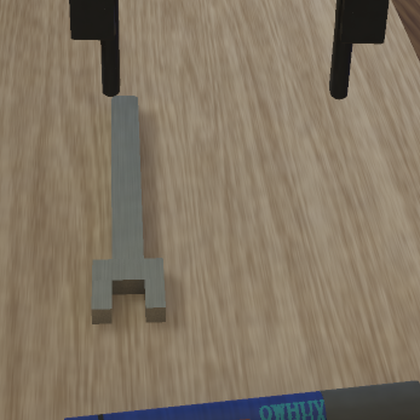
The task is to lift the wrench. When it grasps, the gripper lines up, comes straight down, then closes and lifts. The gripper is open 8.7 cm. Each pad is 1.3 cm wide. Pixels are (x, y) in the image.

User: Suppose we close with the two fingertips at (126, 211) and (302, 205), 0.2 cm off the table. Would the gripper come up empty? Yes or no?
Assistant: Yes
